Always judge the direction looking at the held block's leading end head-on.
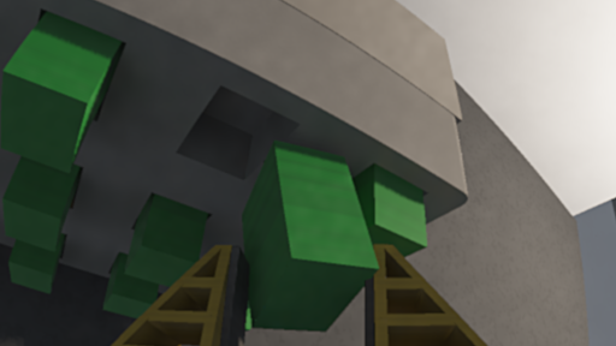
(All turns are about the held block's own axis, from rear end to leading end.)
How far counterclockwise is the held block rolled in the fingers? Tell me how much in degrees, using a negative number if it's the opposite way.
28
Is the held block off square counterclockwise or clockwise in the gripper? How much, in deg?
Counterclockwise, 28°
